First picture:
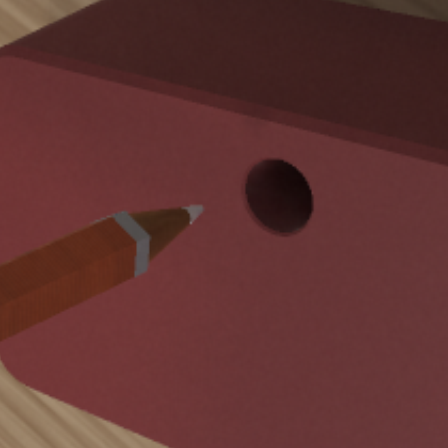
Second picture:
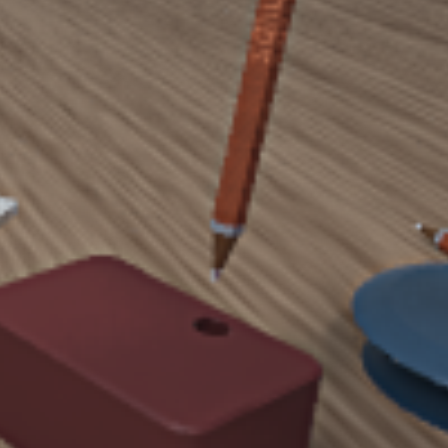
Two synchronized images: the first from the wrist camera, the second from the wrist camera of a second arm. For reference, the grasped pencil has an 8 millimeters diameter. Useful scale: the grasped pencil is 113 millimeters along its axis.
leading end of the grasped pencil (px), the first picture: [200, 208]
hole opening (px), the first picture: [276, 197]
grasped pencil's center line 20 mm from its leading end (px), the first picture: [84, 262]
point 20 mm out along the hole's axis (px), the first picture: [166, 263]
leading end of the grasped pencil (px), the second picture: [215, 281]
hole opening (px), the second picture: [211, 326]
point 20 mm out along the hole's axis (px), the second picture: [222, 253]
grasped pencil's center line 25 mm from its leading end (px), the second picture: [235, 186]
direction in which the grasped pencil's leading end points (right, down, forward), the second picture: [-0.13, 0.93, 0.34]
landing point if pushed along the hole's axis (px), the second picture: [209, 319]
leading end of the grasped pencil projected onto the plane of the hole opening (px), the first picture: [259, 174]
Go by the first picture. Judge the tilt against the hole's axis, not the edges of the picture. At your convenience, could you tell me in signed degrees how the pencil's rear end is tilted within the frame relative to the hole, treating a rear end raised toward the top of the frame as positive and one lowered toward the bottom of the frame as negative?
+4°
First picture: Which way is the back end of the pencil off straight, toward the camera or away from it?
Toward the camera, by 4°.
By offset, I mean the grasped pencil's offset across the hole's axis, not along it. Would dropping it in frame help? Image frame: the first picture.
Yes
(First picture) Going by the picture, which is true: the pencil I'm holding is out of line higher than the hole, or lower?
higher
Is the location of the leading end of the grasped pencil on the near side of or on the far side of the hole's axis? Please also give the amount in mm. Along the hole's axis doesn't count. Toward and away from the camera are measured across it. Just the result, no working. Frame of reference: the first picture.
far side, 1 mm
